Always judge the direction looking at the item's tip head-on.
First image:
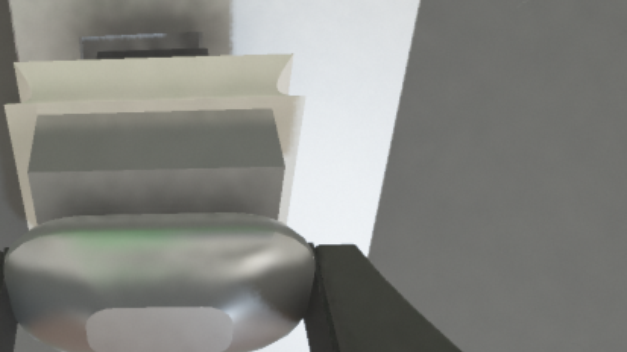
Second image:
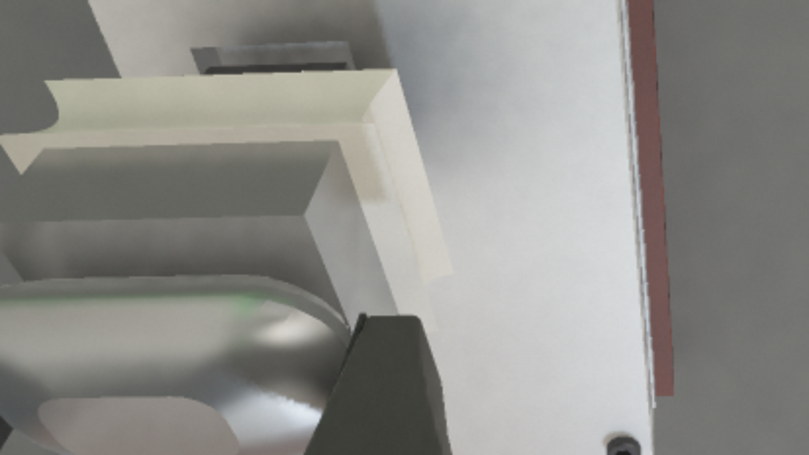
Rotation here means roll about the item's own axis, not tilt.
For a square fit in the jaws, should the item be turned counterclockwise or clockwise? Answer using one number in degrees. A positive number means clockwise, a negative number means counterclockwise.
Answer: 0.0
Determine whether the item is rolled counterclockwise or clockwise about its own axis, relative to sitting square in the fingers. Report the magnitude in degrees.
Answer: 0.0 degrees
